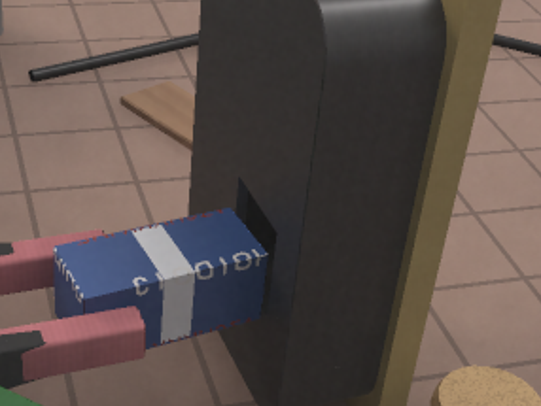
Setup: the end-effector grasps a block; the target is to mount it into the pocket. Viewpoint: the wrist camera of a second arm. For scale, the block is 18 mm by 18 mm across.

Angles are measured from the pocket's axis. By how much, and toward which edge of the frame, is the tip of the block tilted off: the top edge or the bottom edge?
4° toward the top edge

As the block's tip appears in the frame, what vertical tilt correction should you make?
Tip tilted down

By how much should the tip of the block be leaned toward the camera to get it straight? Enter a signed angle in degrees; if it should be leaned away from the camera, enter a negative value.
5°

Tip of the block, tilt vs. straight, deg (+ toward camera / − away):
-5°

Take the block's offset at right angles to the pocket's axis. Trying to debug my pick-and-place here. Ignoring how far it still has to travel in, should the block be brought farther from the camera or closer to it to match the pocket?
Closer

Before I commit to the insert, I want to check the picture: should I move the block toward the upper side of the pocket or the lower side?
Move it toward the upper side in the picture.
